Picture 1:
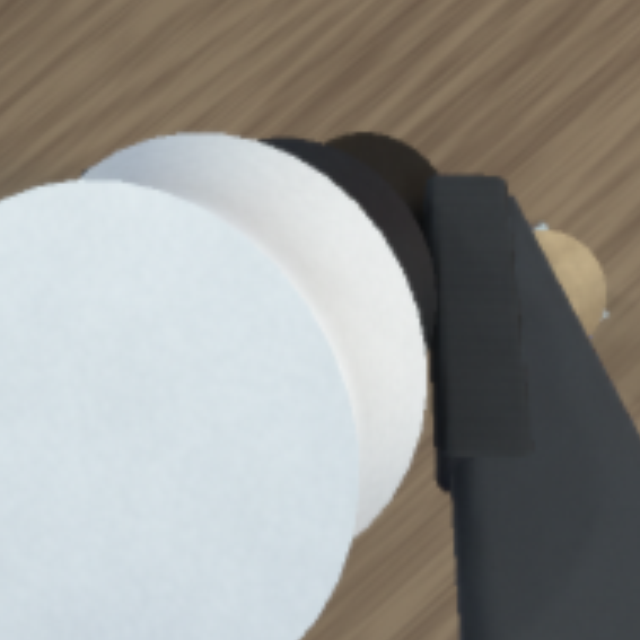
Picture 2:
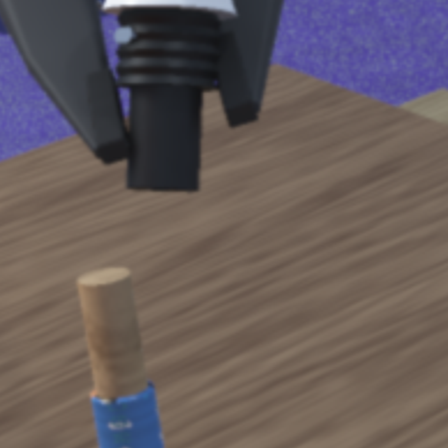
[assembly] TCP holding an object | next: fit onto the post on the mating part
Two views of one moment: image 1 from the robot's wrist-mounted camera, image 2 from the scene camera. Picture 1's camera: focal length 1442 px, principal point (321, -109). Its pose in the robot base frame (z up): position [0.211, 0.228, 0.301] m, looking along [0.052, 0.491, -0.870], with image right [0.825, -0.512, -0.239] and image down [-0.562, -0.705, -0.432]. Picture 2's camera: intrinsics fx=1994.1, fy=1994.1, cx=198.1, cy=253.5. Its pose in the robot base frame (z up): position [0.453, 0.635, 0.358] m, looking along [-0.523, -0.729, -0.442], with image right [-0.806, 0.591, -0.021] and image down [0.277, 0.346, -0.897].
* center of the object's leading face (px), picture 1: (369, 219)
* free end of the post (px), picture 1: (546, 290)
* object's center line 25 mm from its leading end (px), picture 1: (289, 287)
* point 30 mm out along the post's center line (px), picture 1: (553, 286)
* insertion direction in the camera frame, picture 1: [0.13, 0.28, 0.95]
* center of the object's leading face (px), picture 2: (162, 190)
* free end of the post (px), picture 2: (103, 276)
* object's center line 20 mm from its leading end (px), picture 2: (165, 107)
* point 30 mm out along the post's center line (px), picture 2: (84, 159)
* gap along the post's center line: 21 mm
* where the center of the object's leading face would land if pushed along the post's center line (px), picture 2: (175, 273)
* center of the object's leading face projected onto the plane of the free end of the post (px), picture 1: (387, 230)

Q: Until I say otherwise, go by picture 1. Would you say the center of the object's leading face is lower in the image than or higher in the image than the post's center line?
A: higher

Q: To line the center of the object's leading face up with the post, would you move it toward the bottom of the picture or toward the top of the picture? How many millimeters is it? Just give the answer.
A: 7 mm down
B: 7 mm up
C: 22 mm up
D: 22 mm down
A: A

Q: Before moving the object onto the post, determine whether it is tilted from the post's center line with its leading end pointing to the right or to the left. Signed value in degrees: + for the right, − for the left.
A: 11

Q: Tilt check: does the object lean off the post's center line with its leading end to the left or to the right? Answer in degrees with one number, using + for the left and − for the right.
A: -11

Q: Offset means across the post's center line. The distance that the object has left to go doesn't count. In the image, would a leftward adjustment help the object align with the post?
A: No

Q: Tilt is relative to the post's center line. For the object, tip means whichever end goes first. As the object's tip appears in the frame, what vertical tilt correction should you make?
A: Tip tilted down

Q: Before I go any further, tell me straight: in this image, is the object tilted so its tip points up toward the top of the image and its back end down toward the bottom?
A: Yes

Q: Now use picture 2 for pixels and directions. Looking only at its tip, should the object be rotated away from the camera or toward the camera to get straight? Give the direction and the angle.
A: Away from the camera, 16°

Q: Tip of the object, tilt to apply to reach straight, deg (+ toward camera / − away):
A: -16°
